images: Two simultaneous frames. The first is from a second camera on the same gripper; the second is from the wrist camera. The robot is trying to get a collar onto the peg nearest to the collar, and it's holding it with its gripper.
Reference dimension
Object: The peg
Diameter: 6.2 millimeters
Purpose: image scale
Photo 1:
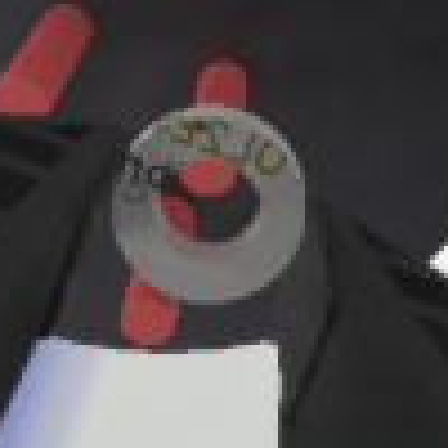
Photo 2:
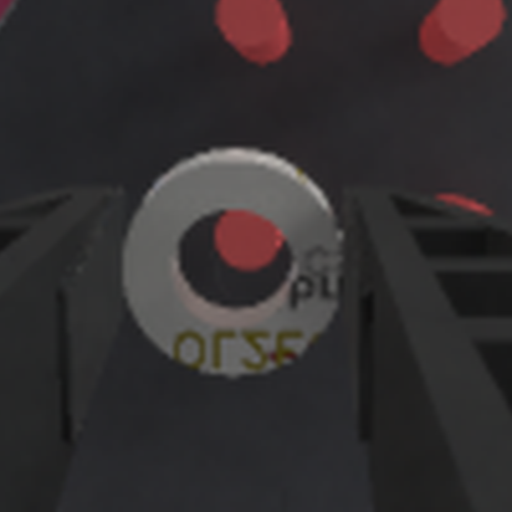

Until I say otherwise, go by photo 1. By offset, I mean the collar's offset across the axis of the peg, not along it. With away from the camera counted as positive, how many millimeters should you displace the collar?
0.8 mm
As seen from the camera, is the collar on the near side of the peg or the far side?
near
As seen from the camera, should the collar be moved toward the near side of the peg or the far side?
far
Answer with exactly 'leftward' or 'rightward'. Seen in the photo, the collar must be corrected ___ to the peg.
leftward
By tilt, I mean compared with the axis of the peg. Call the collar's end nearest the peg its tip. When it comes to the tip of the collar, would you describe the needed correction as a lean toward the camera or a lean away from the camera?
Toward
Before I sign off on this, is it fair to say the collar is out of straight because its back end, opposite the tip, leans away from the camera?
No
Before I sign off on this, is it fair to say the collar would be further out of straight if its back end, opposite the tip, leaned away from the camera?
No
